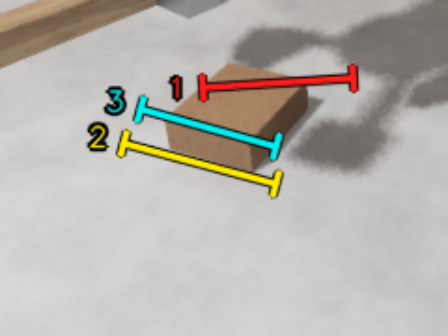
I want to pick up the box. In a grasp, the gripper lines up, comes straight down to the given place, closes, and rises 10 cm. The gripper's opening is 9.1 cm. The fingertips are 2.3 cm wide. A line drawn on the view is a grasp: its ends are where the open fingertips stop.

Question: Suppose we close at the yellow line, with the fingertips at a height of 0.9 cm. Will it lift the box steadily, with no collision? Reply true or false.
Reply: false
